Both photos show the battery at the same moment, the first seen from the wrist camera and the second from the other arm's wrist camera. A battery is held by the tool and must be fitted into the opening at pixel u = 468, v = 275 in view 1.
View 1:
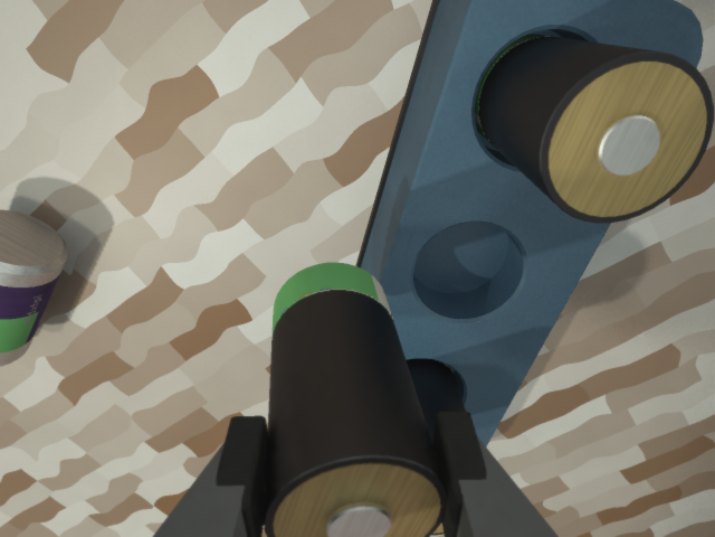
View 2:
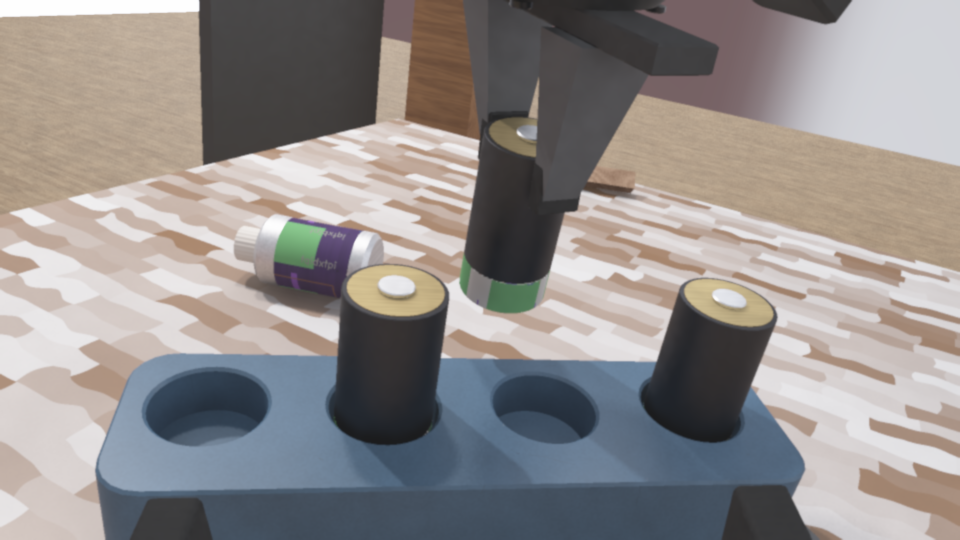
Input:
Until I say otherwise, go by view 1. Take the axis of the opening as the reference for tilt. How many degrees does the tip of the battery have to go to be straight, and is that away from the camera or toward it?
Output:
3°, away from the camera

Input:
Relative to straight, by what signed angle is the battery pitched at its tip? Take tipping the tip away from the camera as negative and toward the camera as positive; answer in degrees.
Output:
+3°

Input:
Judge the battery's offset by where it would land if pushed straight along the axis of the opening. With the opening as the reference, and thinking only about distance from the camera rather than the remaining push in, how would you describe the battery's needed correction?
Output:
Further from the camera

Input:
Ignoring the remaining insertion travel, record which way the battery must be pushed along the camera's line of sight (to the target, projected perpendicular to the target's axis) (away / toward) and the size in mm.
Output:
Away, 8.4 mm

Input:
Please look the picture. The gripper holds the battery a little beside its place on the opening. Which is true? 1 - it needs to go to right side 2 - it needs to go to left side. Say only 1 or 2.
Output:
1

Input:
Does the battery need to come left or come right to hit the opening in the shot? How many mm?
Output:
Right, 34.6 mm

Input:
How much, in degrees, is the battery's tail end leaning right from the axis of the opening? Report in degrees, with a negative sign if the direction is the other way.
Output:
5

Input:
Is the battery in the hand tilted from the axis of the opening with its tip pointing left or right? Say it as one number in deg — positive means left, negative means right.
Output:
5
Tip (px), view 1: (330,310)
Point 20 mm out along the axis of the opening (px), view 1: (489,318)
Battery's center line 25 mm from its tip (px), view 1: (341,389)
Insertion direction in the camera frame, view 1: [-0.03, -0.49, 0.87]
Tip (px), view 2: (501,287)
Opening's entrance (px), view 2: (544,405)
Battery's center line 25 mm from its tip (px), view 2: (516,217)
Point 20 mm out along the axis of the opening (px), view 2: (558,346)
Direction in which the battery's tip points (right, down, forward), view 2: [-0.15, 0.80, 0.58]
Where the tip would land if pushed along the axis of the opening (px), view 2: (493,333)
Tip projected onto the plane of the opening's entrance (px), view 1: (332,274)

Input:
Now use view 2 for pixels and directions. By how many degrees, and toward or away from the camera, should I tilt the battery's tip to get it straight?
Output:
6 degrees, toward the camera.

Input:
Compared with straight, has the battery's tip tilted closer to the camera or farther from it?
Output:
Farther from the camera.
